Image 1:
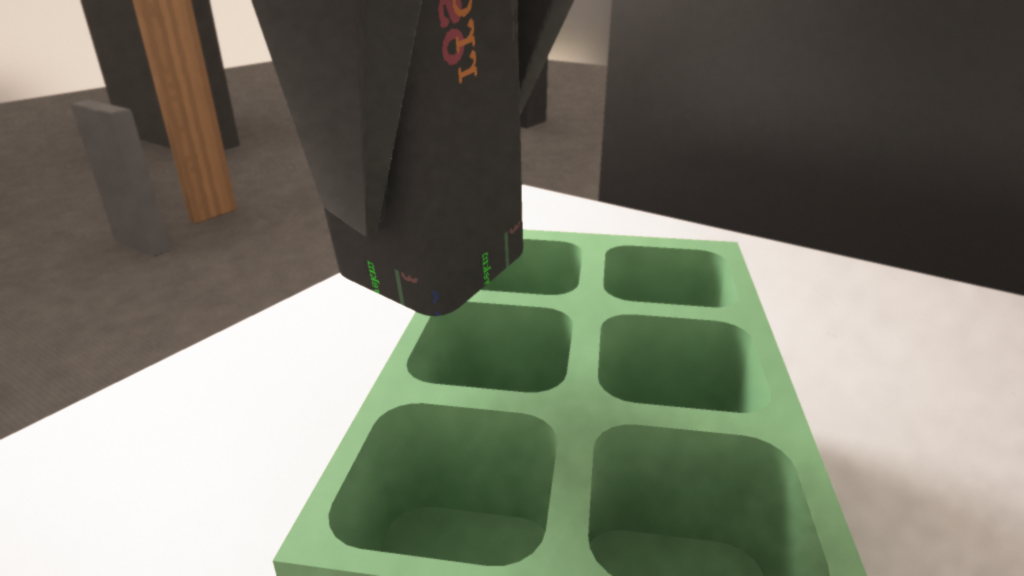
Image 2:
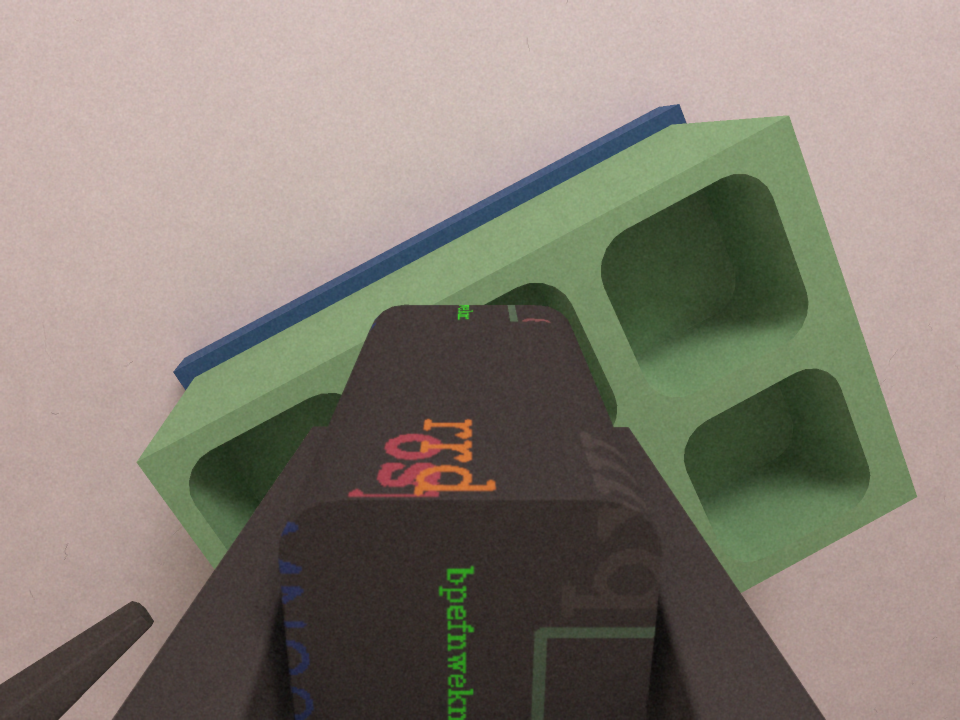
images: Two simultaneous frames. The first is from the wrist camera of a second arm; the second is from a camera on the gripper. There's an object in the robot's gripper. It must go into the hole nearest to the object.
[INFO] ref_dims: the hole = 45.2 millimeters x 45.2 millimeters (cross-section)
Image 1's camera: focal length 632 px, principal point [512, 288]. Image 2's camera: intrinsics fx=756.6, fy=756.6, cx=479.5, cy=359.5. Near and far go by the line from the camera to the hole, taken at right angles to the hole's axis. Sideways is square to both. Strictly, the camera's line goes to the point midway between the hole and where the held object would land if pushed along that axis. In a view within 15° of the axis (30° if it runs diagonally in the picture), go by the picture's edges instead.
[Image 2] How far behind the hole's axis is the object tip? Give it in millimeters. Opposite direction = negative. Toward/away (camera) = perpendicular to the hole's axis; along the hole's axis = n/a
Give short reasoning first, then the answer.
Image 2: tip at [471, 400], hole at [510, 395]
Image 1: tip at [432, 258], hole at [493, 341]
Let g be the gap along the axis, d the offset away from image 2's camera, and s the offset to the right in image 2
s ≈ -7.8 mm
In image 2 it looks -3.2 mm out along the axis: 0.37 g + 0.93 d + 0.06 s = -3.2
In image 1 it looks 22.5 mm out along the axis: 0.84 g - 0.09 d + 0.54 s = 22.5
Solving: g = 30.2 mm, d = -15.0 mm
=> -15.0

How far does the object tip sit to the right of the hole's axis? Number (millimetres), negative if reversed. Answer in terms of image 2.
-7.8

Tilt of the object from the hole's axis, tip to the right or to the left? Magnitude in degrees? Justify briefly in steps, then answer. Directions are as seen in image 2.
Tip at [471, 400]
50 mm back along its center line: [470, 547]
If it were straight, that would be at [528, 521]
The difference has a component of 63.7 px to the left
At about 7.63 px/mm, that's 63.7 / 7.63 = 8.3 mm
Its back end leans asin(8.3 / 50) = 10° that way, so its tip points to the right
=> right, 10 degrees

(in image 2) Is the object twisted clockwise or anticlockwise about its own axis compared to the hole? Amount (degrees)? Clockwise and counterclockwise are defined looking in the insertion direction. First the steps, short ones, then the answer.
Across its tip, its midline runs from [371, 400] to [570, 401]
Matched to the hole, that would run from [383, 441] to [562, 359]
So it's rolled about 27° clockwise
=> clockwise, 27 degrees
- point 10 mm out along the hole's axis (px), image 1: [493, 312]
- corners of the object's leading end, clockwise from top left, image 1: [328, 271], [426, 207], [533, 246], [440, 324]
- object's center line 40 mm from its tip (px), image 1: [413, 114]
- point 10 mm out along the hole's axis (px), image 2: [519, 408]
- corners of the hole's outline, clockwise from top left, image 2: [380, 359], [554, 267], [629, 427], [468, 514]
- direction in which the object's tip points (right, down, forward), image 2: [-0.01, -0.33, 0.94]
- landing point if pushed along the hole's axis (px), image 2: [451, 359]
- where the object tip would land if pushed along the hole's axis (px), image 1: [438, 353]
